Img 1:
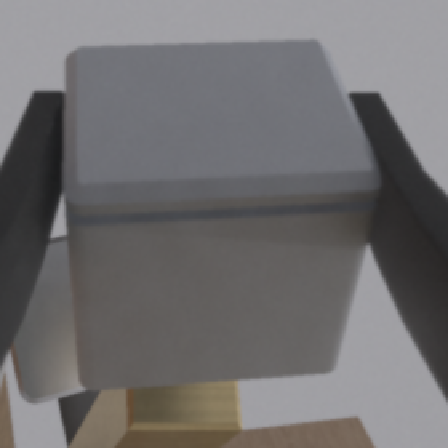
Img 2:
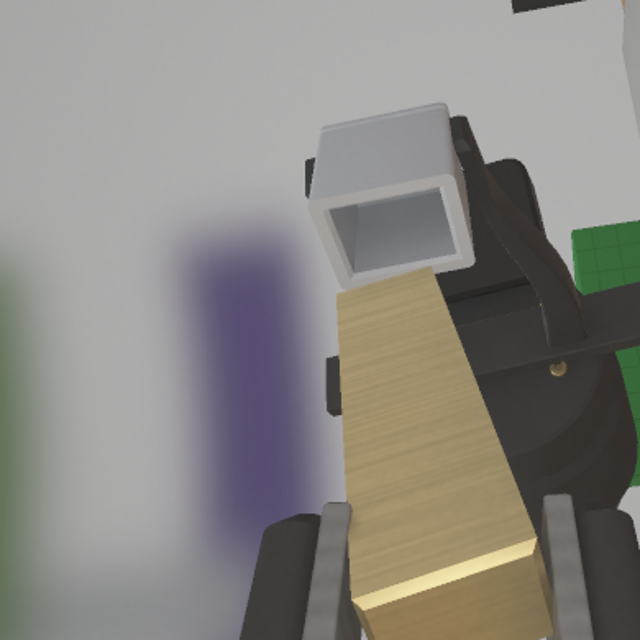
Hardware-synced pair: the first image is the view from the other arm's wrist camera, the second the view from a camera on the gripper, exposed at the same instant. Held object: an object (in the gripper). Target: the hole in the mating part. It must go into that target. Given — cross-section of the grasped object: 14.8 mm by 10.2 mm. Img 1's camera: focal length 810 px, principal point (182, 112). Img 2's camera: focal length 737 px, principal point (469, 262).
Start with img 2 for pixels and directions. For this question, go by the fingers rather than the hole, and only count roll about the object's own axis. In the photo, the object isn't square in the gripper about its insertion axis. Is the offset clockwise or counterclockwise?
Counterclockwise

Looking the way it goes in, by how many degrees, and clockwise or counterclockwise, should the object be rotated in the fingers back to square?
It should be rotated 12° clockwise back to square.

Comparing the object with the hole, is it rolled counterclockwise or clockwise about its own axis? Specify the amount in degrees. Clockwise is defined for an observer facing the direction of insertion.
0°

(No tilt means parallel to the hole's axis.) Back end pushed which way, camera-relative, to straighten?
Away from the camera.

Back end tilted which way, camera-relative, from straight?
Toward the camera.

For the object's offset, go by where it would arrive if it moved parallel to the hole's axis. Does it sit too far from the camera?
No.

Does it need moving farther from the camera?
Yes.

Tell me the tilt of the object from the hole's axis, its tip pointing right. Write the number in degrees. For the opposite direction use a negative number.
-5

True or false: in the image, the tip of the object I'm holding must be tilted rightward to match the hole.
True
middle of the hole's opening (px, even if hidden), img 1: (198, 295)
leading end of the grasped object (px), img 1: (184, 386)
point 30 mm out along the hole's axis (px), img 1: (188, 443)
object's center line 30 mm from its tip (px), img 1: (138, 440)
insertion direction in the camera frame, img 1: [0.03, -0.78, -0.62]
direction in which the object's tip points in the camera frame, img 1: [0.24, -0.55, -0.80]
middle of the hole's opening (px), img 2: (394, 235)
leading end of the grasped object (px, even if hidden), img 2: (392, 307)
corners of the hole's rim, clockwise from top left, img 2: (328, 212), (439, 190), (457, 256), (353, 276)
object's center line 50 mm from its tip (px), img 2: (441, 528)
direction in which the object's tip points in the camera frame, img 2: [-0.19, -0.35, 0.92]
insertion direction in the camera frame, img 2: [-0.07, -0.65, 0.76]
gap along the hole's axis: 21.5 mm
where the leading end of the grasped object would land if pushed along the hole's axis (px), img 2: (393, 222)
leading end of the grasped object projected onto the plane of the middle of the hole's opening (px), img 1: (191, 275)

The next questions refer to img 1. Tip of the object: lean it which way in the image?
Left
